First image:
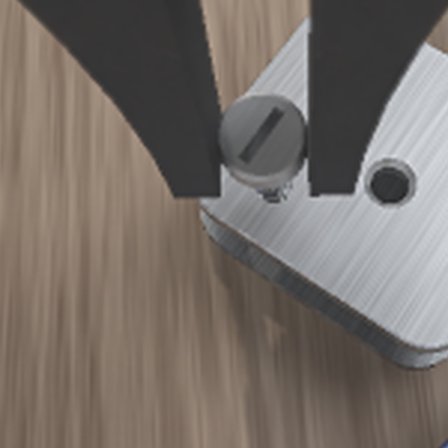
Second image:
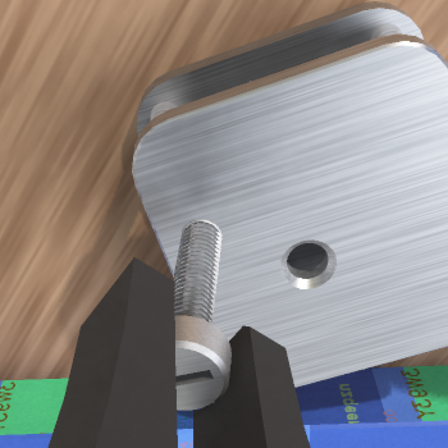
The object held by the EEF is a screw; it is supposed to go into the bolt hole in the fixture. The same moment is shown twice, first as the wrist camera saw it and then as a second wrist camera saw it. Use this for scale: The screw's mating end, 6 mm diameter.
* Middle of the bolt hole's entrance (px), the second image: [308, 264]
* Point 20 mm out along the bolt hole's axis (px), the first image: [403, 133]
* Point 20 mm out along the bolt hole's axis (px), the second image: [326, 339]
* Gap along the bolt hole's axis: 0.7 cm
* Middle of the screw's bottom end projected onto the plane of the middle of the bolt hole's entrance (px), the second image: [201, 214]

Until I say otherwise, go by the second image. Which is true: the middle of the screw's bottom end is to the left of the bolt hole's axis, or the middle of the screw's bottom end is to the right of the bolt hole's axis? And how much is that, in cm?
1.5 cm left

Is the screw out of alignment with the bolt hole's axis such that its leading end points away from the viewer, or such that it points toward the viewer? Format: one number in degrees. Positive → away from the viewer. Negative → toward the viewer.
-5.1
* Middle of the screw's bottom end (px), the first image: [274, 184]
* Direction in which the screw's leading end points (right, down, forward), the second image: [0.11, -0.67, 0.74]

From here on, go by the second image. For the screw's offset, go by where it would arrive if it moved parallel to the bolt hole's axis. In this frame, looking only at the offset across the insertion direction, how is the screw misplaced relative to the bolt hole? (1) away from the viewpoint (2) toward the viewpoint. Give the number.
2

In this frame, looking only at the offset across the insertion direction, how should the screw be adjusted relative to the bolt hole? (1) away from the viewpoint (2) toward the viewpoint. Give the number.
1
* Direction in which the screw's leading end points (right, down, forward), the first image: [-0.03, 0.24, 0.97]
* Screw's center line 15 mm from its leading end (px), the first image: [268, 162]
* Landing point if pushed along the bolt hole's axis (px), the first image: [275, 199]
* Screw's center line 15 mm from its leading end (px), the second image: [192, 301]
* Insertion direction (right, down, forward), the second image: [0.00, -0.58, 0.81]
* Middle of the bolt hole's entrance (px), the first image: [390, 182]

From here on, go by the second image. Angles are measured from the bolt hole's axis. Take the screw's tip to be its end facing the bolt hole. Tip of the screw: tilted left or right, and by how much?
Right by 7.2°
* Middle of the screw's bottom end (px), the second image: [202, 235]
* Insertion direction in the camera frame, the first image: [-0.05, 0.39, 0.92]

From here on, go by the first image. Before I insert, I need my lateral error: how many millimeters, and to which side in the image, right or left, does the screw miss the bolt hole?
18 mm, left
